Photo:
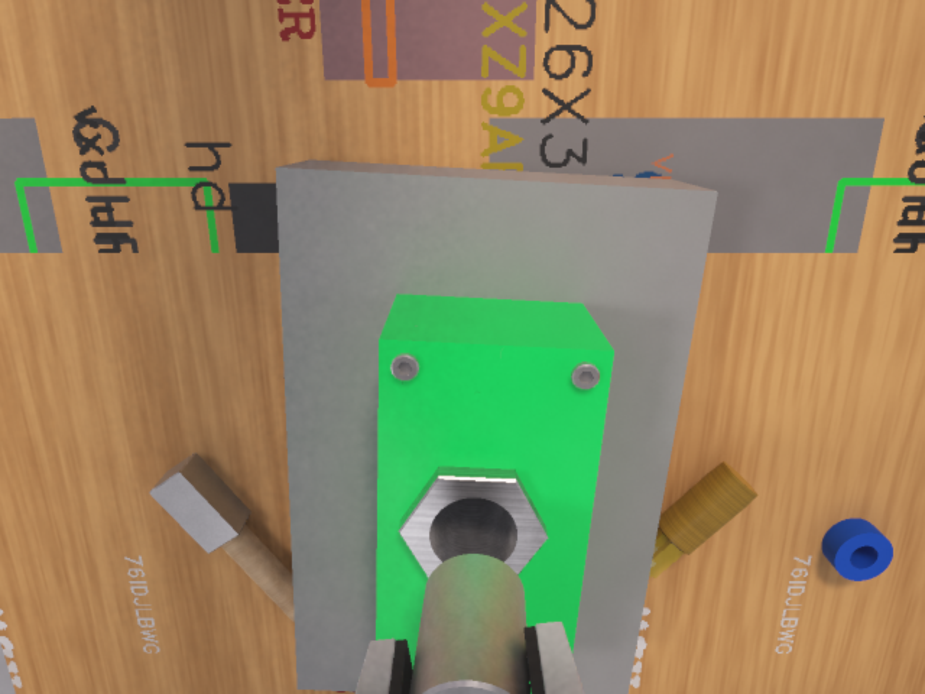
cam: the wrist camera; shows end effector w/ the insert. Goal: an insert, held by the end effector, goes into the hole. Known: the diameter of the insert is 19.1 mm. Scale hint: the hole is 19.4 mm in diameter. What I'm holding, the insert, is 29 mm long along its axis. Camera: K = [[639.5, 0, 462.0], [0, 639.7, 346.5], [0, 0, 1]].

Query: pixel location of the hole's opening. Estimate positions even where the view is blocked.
(473, 536)
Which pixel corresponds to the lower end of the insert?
(474, 595)
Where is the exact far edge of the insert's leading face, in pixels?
(475, 635)
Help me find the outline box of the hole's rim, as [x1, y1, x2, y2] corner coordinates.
[429, 497, 517, 572]
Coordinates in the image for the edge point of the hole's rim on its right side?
(517, 535)
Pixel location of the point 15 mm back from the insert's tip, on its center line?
(471, 657)
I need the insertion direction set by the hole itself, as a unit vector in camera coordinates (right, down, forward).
[0.00, -0.33, 0.94]
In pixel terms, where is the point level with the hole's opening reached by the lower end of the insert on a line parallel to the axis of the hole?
(473, 535)
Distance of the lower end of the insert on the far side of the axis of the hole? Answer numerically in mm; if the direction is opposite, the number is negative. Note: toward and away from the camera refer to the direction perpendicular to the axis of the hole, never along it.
-0.1
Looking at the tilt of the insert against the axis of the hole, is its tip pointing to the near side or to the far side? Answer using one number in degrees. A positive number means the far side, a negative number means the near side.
0
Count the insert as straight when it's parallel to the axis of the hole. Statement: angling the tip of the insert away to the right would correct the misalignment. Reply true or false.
false
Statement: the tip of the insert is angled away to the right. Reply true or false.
true
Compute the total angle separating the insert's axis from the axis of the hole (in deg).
3°
